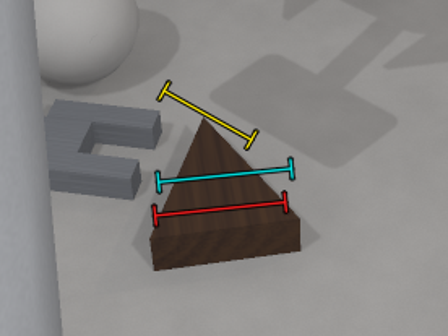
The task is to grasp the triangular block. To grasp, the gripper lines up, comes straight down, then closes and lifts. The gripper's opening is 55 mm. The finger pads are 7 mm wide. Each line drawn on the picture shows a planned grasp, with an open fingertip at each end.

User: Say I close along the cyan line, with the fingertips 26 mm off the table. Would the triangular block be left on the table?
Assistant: Yes
